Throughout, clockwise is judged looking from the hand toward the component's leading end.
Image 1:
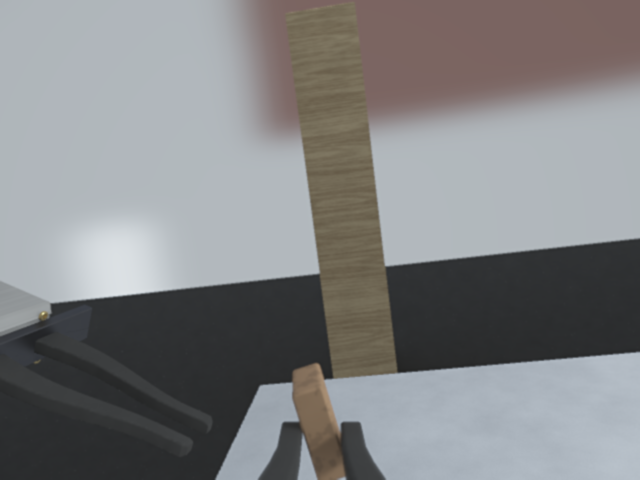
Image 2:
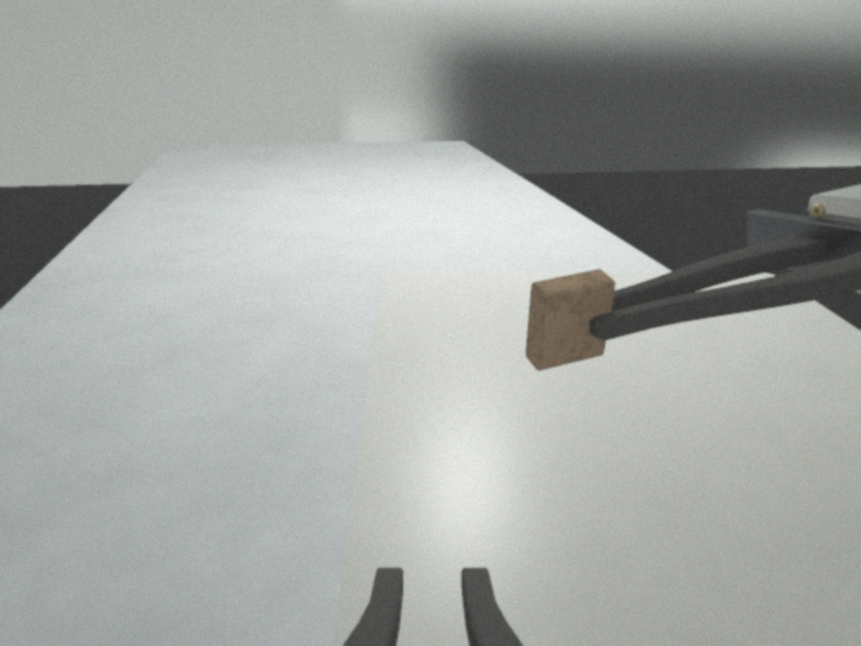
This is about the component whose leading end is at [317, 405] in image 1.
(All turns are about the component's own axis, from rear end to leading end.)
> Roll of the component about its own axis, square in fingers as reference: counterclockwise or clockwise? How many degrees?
Counterclockwise, 17°
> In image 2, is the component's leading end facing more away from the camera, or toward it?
Toward
